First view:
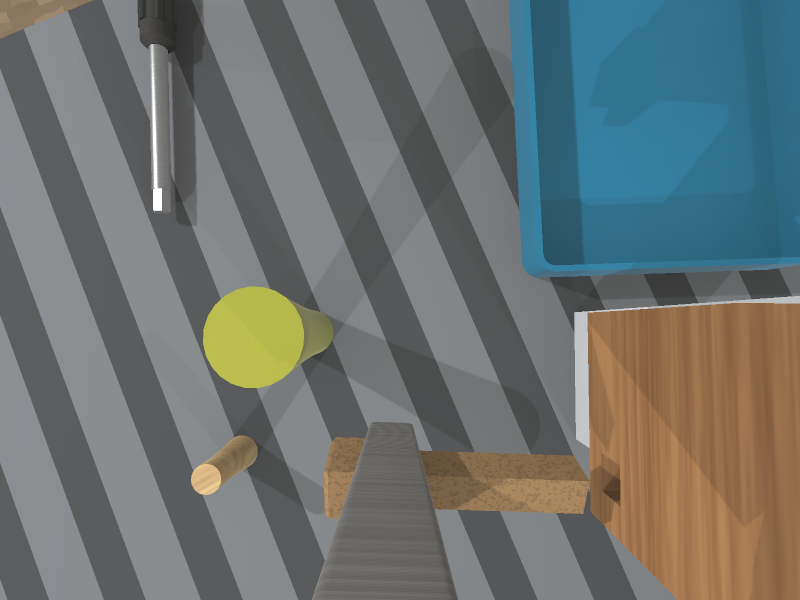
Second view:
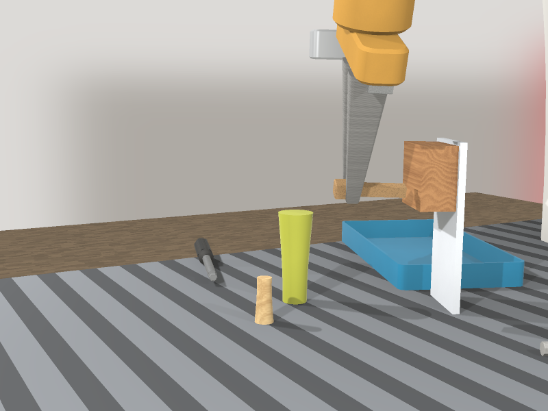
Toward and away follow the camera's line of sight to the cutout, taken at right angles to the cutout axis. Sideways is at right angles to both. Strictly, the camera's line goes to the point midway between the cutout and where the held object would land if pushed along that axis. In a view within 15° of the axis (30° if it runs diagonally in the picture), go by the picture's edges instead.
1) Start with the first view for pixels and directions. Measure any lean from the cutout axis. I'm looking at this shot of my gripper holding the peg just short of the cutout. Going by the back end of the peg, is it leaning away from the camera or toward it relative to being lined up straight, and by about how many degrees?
Toward the camera, 2°

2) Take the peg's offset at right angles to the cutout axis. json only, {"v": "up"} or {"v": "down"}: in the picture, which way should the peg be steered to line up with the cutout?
{"v": "up"}

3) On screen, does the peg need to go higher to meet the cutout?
Yes

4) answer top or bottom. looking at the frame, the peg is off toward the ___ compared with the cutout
bottom

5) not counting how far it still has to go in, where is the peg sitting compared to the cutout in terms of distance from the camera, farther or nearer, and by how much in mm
nearer, 3.5 mm

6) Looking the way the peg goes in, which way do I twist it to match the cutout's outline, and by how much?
Counterclockwise, 20°
